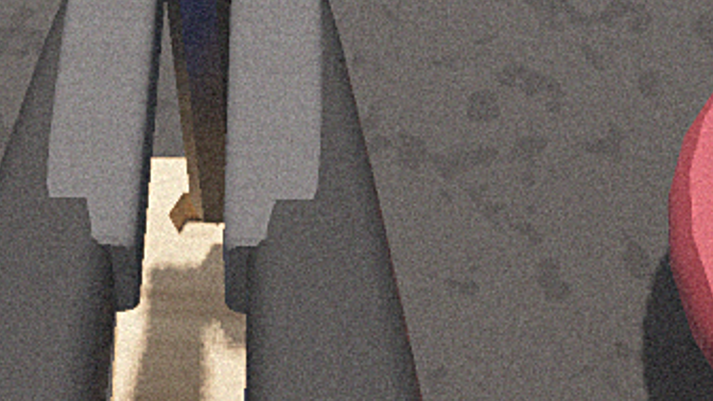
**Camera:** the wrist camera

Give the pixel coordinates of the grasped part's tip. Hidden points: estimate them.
(218, 202)
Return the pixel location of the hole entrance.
(196, 215)
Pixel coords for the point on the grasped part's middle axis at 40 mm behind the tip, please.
(205, 50)
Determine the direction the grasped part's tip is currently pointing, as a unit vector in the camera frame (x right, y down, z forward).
[0.07, 0.60, 0.80]
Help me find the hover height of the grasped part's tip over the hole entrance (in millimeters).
16.6 mm
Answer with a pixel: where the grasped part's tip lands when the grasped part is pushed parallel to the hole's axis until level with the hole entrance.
(222, 251)
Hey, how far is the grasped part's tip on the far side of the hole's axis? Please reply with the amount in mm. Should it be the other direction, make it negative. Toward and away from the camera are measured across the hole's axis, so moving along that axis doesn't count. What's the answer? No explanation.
-5.7
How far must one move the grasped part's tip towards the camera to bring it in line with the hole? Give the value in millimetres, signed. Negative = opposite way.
-5.7
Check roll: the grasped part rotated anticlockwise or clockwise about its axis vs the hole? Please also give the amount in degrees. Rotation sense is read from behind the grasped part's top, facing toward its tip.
0°
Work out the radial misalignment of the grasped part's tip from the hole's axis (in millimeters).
6.6 mm
